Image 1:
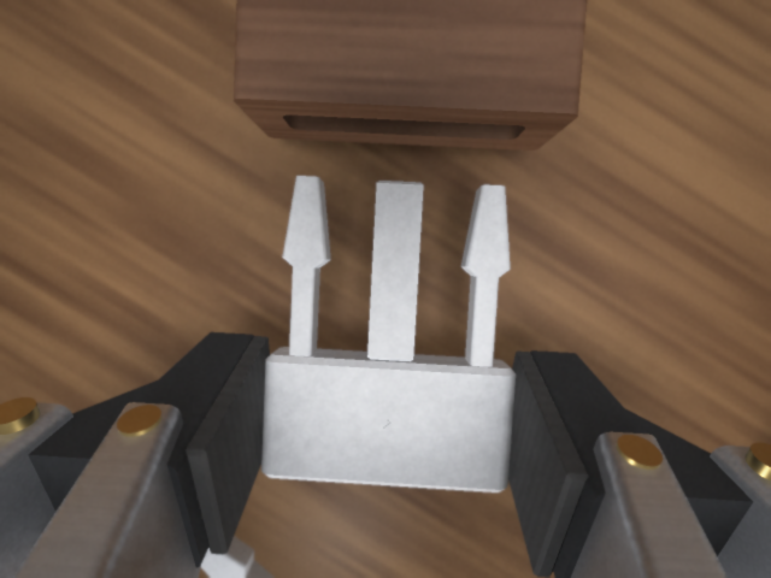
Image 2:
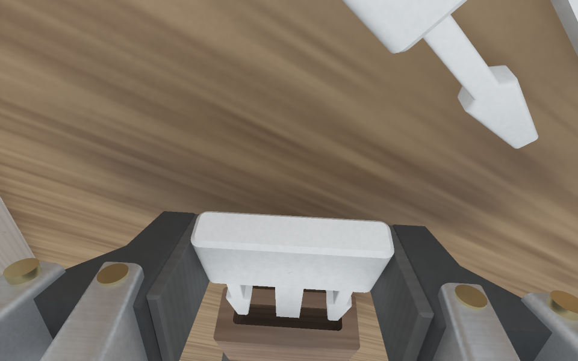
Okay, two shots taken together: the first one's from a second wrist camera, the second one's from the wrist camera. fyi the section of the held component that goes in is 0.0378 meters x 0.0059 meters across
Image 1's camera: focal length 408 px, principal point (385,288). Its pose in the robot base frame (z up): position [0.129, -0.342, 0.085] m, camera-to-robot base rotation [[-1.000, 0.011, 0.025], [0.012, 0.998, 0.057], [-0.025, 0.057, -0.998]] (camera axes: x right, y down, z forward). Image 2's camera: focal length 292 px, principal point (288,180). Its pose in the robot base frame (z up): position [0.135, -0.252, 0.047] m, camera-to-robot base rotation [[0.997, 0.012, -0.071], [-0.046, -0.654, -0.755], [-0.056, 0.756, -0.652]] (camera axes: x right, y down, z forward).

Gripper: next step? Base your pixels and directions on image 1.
It's lined up and straight, so slide it straight in.
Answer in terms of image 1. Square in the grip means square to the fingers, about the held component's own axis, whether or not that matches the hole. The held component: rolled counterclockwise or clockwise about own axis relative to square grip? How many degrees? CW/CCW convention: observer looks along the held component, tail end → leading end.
0°
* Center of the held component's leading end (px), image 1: (400,184)
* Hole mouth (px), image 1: (403,127)
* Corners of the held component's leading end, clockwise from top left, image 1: (295,175), (506,185), (497,192), (303,182)
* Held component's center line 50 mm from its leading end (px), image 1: (384,472)
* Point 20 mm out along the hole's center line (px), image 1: (396,247)
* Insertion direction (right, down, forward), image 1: [0.05, -1.00, -0.06]
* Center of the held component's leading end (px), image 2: (288,308)
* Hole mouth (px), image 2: (287,316)
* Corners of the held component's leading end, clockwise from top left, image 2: (239,296), (338,302), (339,320), (236,314)
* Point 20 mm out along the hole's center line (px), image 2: (288,297)
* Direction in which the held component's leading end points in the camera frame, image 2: [-0.02, 0.65, 0.76]
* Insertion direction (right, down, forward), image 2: [-0.02, 0.65, 0.76]
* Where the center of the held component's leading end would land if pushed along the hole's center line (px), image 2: (287,316)
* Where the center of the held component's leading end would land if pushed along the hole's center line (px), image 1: (403,127)
